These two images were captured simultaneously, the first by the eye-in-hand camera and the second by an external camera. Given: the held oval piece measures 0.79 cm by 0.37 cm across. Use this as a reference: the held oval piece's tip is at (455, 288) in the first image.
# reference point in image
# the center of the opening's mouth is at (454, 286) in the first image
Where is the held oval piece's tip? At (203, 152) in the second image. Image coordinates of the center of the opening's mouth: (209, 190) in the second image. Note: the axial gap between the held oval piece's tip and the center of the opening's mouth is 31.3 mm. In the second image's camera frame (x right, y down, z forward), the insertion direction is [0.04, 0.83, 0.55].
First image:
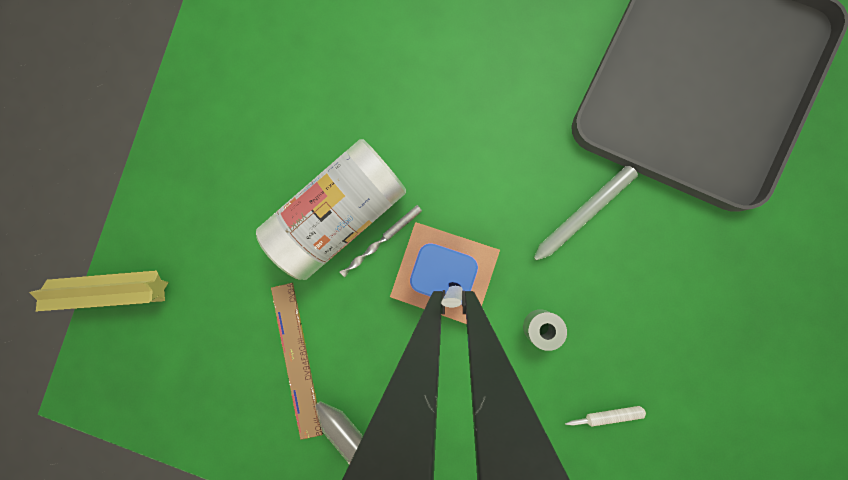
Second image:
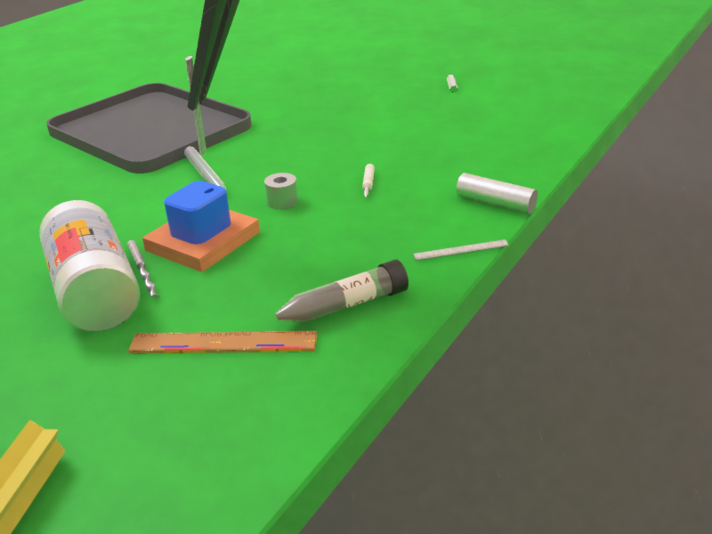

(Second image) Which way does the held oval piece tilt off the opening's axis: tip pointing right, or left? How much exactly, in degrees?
0°

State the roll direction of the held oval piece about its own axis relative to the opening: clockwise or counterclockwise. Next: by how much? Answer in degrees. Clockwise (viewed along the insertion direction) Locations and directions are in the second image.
19° counterclockwise

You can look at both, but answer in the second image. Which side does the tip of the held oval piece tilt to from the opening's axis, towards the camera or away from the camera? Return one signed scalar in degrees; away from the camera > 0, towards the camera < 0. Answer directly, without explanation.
2

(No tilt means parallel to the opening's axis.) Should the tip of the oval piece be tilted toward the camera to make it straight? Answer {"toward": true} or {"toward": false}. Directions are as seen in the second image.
{"toward": true}

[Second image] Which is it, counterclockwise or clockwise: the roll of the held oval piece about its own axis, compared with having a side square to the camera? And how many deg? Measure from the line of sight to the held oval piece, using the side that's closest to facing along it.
Can't tell exactly from this view: somewhere between 54° clockwise and 11° clockwise. I'd look again from closer, or from another side.

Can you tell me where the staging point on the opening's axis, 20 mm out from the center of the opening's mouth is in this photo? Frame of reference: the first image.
(455, 287)

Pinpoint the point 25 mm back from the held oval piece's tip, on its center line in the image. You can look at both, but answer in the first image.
(454, 292)

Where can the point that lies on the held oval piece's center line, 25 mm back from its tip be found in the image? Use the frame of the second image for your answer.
(198, 120)

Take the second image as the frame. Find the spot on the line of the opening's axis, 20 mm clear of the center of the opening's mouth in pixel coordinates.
(205, 166)

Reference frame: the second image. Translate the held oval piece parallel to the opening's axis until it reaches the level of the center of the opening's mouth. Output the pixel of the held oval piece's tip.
(209, 190)

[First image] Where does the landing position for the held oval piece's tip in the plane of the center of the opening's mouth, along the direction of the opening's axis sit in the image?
(455, 286)
